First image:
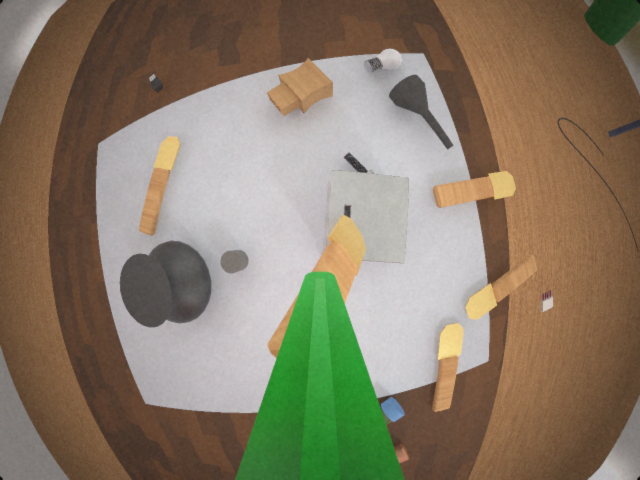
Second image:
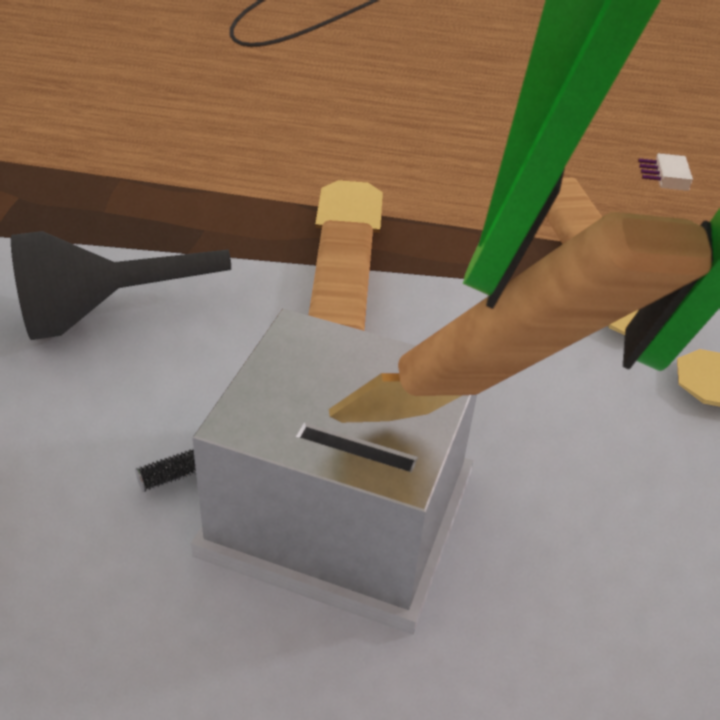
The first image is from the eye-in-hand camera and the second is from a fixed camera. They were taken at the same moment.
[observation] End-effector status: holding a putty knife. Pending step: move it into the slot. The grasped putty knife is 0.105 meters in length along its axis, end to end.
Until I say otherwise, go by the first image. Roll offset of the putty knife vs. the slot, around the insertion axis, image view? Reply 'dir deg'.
ccw 35
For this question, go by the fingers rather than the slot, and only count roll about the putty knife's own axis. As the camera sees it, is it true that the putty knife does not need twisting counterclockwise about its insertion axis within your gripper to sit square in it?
Yes
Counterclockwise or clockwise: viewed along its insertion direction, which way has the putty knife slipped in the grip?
It has slipped counterclockwise in the grip.
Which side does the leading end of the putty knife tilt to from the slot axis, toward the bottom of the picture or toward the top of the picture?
up
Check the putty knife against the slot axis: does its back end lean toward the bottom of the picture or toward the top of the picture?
down
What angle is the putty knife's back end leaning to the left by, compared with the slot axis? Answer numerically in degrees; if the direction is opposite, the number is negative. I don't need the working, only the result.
17
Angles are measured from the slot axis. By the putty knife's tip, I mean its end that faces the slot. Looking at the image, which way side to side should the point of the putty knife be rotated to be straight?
Left
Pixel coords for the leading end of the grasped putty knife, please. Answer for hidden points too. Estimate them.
(356, 227)
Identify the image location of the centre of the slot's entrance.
(346, 227)
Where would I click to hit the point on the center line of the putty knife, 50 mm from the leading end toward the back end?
(335, 271)
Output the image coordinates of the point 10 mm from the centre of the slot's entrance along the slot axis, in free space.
(347, 226)
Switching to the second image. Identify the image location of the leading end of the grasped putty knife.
(365, 420)
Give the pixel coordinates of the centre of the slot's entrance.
(356, 446)
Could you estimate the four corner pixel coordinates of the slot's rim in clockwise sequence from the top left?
(305, 424), (415, 458), (410, 470), (299, 435)
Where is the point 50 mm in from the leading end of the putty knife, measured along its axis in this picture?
(471, 356)
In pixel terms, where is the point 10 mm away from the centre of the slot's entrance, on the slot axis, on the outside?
(358, 418)
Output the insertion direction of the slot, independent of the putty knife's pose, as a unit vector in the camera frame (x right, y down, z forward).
[-0.05, 0.74, 0.67]
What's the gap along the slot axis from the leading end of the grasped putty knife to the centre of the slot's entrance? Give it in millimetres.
3 mm
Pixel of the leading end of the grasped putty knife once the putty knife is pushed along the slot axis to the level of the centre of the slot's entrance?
(364, 429)
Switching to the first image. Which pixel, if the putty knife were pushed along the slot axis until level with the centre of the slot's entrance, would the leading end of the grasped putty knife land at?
(355, 227)
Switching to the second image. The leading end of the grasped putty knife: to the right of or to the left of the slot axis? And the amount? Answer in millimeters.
right, 2 mm
